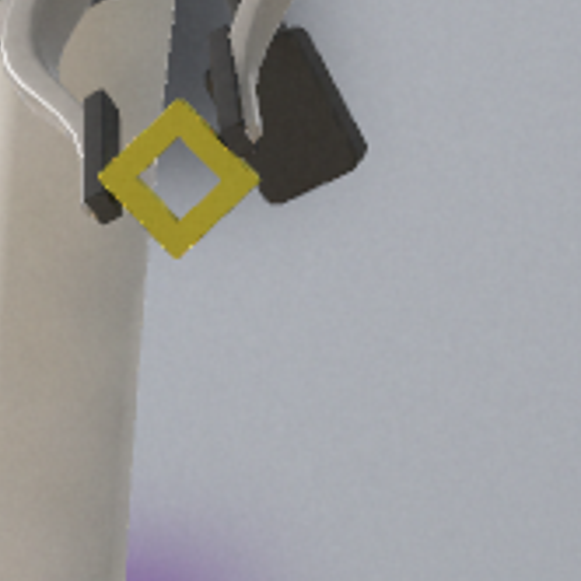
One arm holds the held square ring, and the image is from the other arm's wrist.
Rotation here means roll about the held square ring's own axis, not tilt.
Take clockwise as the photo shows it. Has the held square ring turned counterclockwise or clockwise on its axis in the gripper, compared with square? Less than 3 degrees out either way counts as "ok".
Counterclockwise
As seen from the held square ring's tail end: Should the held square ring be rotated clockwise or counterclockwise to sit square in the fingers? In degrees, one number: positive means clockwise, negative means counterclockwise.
-17
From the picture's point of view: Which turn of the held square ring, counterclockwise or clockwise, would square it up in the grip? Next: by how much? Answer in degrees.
17 degrees clockwise
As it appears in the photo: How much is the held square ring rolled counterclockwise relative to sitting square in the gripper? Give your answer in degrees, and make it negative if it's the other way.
+17
